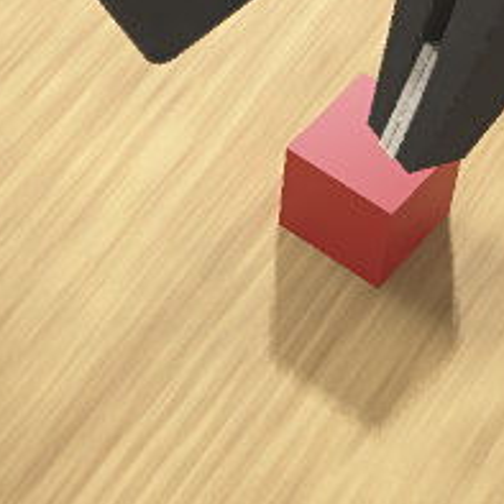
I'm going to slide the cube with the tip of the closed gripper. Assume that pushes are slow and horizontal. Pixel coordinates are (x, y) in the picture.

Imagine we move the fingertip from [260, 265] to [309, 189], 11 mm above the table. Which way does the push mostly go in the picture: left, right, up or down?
up

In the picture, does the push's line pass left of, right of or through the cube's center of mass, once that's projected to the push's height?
Left of it

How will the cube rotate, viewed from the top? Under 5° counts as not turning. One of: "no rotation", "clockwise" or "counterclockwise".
clockwise
